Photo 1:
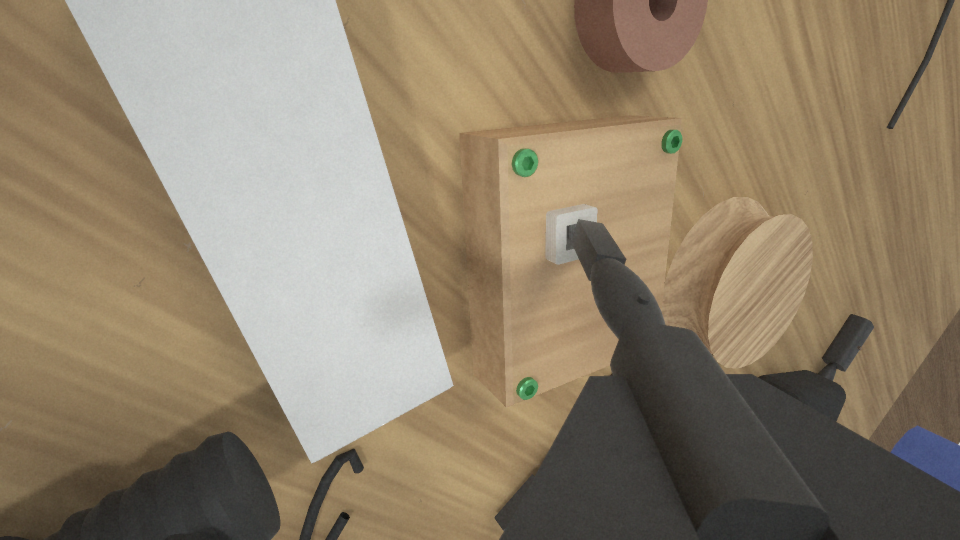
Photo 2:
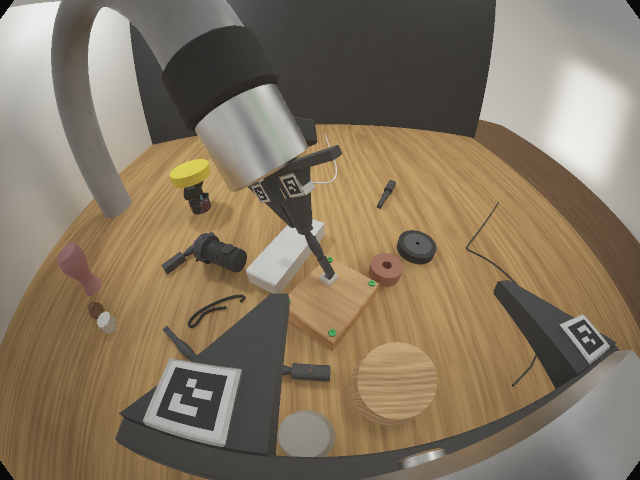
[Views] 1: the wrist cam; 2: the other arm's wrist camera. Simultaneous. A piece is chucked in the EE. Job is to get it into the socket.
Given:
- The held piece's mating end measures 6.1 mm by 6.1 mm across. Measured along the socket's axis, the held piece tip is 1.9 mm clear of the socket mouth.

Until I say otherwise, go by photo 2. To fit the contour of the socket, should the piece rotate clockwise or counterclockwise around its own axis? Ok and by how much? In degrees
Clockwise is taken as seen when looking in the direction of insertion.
12.1 deg counterclockwise

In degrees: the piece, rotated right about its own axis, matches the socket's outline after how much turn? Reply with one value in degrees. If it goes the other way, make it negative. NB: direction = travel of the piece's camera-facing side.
+12.1

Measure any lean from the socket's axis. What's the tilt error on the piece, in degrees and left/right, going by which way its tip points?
26.4° right

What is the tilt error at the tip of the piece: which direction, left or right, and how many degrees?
Right, 26.4°

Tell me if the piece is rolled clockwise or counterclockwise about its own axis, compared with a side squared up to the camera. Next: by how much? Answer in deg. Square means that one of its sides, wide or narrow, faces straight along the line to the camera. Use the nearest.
Hard to tell from this view: probably between 15.0 deg clockwise and 28.0 deg counterclockwise. I'd look again from closer, or from another side.

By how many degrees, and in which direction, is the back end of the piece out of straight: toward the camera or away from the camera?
12.5°, away from the camera

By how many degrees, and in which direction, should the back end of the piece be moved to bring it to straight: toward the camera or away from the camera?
12.5°, toward the camera

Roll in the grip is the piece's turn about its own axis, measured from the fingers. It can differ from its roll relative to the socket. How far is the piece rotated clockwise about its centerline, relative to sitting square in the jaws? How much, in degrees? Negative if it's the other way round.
+11.1

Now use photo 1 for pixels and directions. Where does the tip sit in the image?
(586, 232)

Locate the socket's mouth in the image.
(576, 235)

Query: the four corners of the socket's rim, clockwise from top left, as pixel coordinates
(566, 225), (587, 221), (586, 245), (566, 250)

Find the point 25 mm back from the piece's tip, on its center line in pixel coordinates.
(614, 281)

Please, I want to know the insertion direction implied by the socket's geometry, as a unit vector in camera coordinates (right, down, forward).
[-0.49, -0.30, 0.82]

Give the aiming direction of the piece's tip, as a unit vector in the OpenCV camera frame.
[-0.01, -0.45, 0.89]

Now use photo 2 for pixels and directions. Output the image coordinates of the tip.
(330, 274)

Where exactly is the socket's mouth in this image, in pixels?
(328, 276)

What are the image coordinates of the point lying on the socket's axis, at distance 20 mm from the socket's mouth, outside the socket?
(329, 261)

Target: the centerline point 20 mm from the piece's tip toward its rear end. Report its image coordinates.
(321, 257)

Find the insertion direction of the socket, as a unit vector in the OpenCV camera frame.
[0.00, 0.73, 0.68]

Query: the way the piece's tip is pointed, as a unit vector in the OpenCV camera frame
[0.43, 0.79, 0.43]

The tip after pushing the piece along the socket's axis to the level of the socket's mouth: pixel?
(330, 276)

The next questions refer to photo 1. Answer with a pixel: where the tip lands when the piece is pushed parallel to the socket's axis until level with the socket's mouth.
(581, 230)

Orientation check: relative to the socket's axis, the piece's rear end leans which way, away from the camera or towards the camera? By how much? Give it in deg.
24.0 deg towards

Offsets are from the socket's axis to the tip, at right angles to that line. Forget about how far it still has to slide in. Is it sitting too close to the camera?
No

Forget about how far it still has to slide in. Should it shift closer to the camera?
Yes
